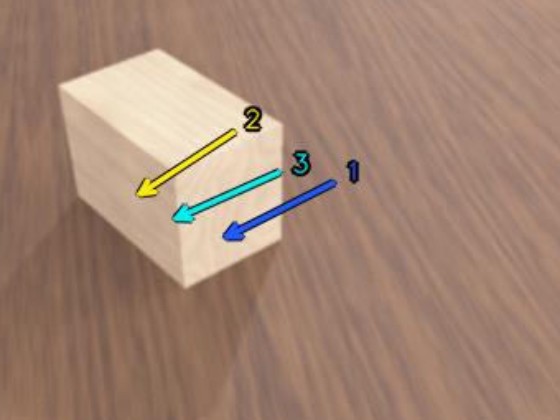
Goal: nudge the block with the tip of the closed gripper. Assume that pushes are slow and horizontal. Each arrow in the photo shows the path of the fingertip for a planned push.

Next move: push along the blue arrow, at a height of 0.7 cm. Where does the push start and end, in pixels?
From (333, 182) to (226, 236)

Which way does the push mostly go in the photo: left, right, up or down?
left

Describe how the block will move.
It slides, and turns clockwise by about 20° (seen from above).
